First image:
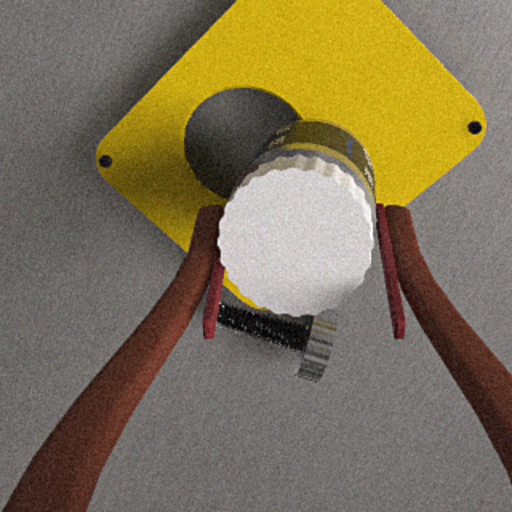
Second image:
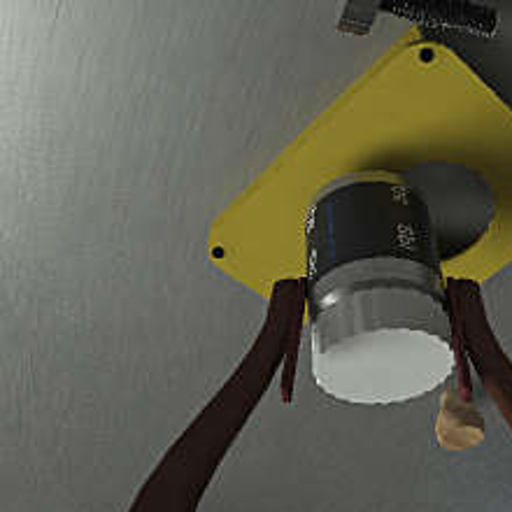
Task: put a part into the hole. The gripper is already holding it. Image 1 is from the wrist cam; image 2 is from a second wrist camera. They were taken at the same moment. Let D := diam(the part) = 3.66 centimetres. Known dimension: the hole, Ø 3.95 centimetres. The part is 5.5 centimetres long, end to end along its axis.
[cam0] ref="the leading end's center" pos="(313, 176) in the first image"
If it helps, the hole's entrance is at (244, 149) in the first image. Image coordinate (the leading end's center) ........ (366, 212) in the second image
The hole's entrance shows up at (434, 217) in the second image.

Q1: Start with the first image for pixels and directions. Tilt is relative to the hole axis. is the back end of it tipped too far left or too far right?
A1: left
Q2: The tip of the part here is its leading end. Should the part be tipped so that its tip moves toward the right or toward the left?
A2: Its tip should move toward the left.
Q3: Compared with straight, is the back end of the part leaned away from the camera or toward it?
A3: Toward the camera
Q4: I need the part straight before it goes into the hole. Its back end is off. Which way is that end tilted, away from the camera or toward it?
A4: Toward the camera.
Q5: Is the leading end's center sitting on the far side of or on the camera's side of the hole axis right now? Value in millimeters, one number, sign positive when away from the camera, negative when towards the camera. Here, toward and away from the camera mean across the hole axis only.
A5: 0
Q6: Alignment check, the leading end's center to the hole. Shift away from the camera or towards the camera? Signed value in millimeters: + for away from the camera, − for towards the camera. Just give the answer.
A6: 0
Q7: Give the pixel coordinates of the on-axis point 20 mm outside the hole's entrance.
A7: (233, 177)
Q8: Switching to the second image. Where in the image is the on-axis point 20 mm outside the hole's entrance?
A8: (445, 258)
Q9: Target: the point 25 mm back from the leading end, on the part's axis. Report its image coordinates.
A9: (373, 276)
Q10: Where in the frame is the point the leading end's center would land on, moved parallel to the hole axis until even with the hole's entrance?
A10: (365, 204)
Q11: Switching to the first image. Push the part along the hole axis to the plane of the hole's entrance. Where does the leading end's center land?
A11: (314, 170)
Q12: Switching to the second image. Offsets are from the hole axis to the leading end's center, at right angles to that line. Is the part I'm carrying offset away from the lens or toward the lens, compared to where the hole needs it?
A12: It's offset toward the lens.
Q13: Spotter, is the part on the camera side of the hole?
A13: Yes
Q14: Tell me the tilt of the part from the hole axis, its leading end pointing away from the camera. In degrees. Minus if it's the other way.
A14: -9
